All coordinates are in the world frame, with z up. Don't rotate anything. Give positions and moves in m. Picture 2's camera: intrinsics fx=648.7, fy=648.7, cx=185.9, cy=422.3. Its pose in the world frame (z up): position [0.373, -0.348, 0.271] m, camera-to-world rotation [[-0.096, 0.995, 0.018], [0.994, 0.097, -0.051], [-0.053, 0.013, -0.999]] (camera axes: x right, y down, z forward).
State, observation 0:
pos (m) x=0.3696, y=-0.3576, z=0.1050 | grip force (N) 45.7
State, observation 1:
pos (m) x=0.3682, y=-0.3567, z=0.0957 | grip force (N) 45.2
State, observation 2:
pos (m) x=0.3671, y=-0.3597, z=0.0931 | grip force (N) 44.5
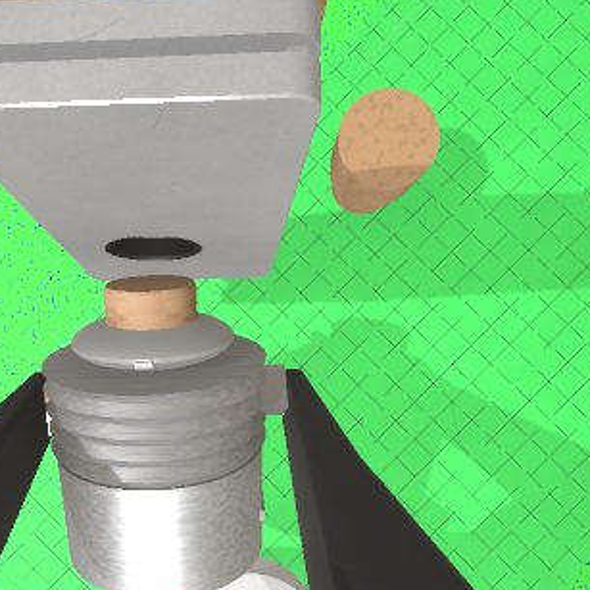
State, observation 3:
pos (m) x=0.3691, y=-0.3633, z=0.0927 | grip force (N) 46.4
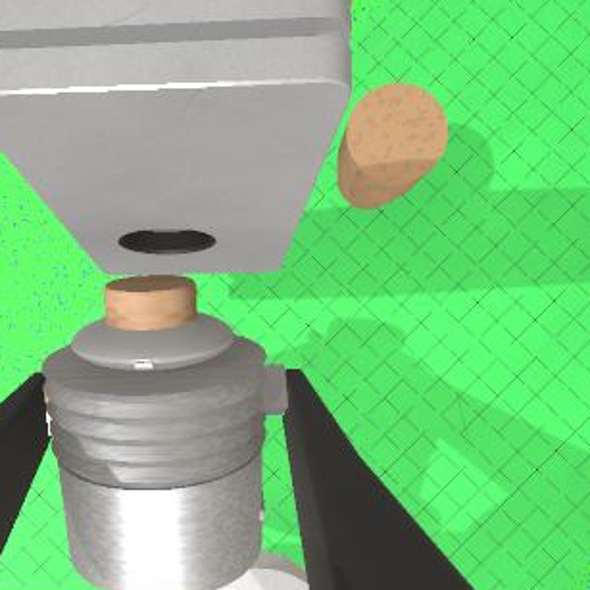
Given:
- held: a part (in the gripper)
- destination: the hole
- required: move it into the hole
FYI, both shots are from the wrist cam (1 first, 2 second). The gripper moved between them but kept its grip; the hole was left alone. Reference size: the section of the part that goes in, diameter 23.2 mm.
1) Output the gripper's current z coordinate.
0.0927 m
